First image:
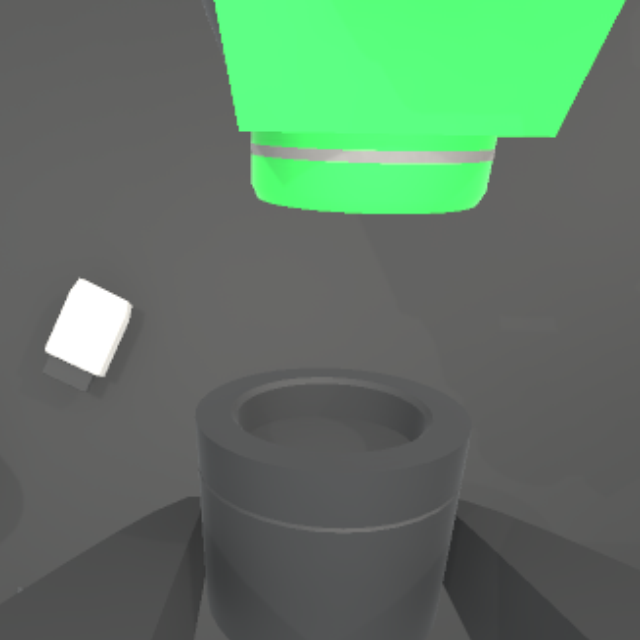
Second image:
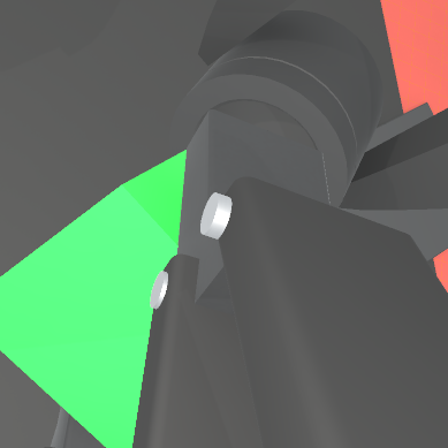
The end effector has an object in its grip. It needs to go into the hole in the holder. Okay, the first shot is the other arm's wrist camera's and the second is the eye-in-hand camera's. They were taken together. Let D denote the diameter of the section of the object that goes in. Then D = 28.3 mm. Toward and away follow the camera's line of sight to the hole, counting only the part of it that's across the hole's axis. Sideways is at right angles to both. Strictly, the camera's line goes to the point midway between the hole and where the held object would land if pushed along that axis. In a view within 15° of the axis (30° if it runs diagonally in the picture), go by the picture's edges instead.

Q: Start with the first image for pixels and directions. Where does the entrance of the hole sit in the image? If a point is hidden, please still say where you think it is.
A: (330, 408)
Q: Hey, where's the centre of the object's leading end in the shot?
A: (364, 197)
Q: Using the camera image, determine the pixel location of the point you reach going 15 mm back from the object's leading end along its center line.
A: (379, 46)
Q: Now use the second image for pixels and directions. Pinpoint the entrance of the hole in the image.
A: (255, 163)
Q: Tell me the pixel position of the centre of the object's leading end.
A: (209, 225)
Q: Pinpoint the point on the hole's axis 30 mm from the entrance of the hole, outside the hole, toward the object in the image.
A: (204, 241)
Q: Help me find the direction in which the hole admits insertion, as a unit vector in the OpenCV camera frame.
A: [0.33, -0.64, 0.70]
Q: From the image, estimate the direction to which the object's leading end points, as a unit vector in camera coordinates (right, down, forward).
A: [0.28, -0.59, 0.76]
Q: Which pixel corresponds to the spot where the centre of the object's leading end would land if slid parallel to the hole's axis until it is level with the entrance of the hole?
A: (260, 147)
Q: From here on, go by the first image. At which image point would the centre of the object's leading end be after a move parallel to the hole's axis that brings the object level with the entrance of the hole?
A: (348, 418)
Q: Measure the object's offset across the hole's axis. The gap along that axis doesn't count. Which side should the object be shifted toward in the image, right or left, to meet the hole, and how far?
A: Left, 2.8 mm
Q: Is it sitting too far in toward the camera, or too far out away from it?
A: Too far in toward the camera
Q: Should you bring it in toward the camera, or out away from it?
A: Out away from it
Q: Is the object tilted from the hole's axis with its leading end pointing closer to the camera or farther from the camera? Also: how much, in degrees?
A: Farther, 5°
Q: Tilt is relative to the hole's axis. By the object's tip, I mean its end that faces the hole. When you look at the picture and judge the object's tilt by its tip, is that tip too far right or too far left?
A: The tip is too far left.
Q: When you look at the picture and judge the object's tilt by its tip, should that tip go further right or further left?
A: The tip should go further right.
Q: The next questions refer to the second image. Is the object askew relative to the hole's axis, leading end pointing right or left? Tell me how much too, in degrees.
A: Left, 1°
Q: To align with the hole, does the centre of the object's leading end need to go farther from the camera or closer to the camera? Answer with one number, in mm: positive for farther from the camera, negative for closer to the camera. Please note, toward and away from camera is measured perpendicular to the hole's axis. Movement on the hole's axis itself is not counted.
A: +4.3
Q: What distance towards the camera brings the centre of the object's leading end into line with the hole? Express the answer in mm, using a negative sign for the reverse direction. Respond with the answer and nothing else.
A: -4.3
